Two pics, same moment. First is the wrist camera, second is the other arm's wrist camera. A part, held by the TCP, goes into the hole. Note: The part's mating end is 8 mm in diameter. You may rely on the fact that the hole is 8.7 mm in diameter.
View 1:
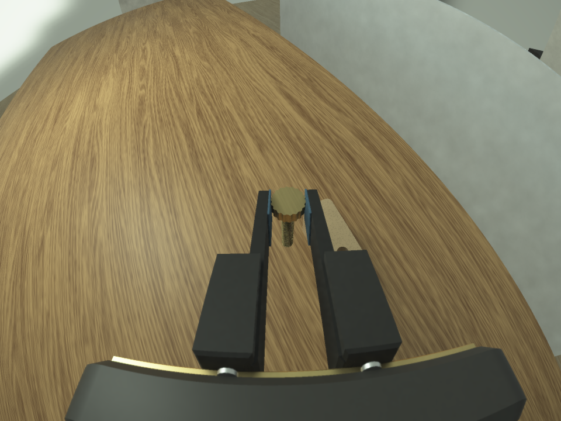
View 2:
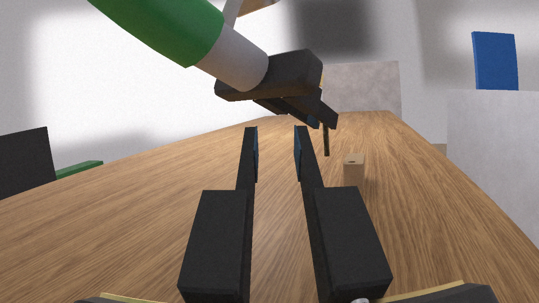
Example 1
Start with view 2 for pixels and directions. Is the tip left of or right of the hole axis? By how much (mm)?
left, 30.1 mm

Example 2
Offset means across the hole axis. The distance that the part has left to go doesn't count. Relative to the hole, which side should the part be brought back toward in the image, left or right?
Right

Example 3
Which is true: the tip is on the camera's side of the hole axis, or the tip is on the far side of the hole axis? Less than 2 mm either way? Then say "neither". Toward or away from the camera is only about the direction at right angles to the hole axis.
far side

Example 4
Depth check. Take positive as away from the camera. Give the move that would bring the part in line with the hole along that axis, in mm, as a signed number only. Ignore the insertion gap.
-25.5
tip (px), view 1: (287, 242)
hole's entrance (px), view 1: (342, 252)
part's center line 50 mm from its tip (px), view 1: (288, 200)
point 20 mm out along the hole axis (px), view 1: (348, 238)
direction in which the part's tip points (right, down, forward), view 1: [0.00, 0.54, 0.84]
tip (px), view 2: (326, 156)
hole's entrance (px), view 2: (351, 161)
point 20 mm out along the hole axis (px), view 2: (351, 145)
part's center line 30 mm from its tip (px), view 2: (325, 132)
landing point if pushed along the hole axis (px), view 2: (327, 157)
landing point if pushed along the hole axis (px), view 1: (287, 244)

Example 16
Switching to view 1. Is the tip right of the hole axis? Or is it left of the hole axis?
left
